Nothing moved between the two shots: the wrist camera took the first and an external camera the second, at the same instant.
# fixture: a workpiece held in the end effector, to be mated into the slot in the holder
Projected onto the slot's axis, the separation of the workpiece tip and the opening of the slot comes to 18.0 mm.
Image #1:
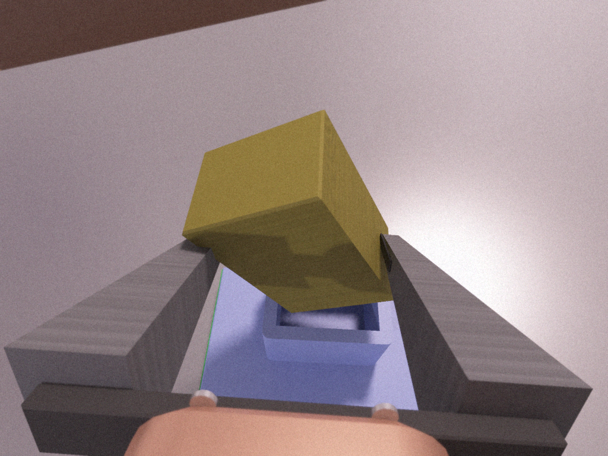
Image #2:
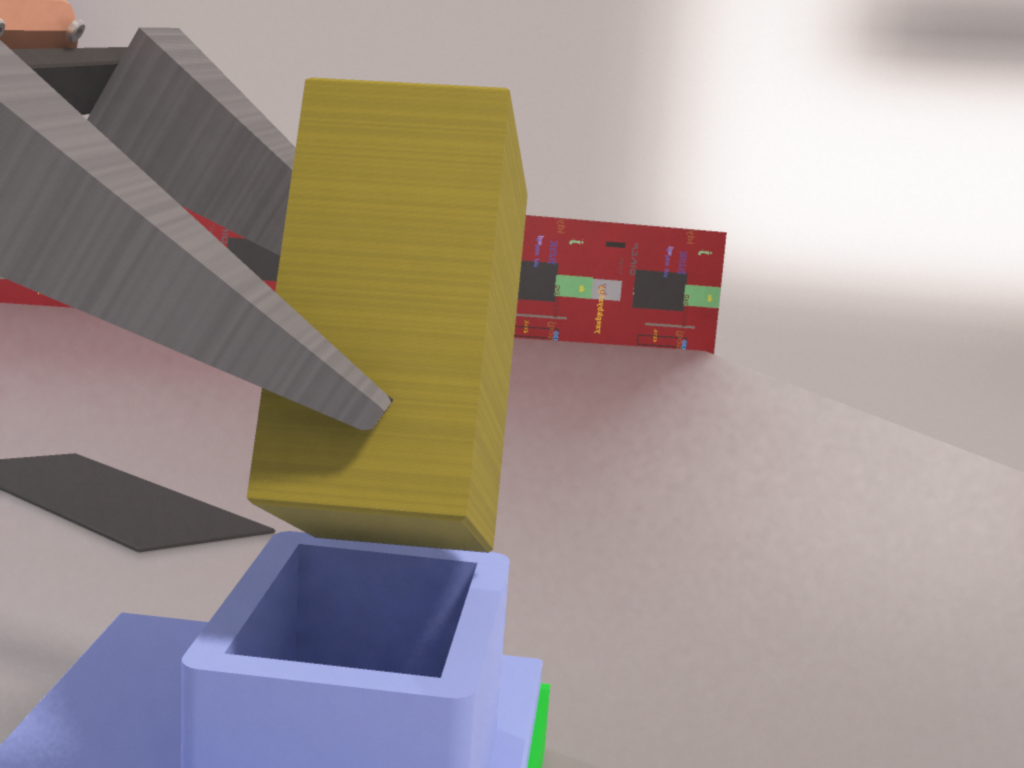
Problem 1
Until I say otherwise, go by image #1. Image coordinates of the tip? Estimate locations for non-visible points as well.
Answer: (340, 271)
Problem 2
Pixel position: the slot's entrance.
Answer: (328, 292)
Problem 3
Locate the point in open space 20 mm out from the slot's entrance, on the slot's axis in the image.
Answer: (331, 275)
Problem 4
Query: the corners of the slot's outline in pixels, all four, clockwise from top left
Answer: (281, 257), (374, 262), (379, 331), (275, 325)
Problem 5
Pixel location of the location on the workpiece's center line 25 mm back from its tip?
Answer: (320, 248)
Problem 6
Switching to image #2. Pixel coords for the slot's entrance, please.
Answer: (362, 603)
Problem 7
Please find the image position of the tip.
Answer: (380, 530)
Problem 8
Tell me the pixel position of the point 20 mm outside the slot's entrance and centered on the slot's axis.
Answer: (366, 510)
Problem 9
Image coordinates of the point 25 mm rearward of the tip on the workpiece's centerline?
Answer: (395, 404)
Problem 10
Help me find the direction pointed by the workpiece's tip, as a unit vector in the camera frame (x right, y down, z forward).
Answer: [-0.09, 0.97, -0.22]
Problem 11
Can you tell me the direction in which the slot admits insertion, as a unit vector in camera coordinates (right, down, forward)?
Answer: [-0.07, 0.96, 0.26]
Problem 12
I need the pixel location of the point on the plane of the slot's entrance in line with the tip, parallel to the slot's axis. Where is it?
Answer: (376, 616)
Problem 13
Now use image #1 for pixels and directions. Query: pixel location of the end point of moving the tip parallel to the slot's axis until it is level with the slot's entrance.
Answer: (336, 286)
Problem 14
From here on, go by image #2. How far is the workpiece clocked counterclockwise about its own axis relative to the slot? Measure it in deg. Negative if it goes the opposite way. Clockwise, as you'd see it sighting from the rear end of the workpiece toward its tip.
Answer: -1
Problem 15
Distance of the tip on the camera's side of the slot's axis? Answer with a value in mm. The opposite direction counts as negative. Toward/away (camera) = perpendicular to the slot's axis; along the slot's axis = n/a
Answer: 5.3
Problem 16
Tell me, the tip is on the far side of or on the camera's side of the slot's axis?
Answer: Camera's side
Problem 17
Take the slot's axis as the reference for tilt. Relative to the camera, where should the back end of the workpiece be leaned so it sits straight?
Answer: Toward the camera
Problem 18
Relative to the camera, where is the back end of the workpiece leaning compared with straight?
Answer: Away from the camera
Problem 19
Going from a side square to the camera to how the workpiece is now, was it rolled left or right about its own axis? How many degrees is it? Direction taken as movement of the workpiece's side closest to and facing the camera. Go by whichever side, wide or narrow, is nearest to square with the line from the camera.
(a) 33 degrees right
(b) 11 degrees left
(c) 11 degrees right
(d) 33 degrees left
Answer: b
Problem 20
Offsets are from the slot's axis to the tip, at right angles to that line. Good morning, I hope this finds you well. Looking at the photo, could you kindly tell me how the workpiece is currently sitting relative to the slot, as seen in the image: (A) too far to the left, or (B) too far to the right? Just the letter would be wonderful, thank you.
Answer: B
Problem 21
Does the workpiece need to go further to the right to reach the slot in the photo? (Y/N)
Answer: N
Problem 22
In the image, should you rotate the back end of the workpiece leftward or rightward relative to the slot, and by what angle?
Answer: Leftward, 4°
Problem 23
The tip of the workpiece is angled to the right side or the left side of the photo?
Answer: It is angled to the left side.
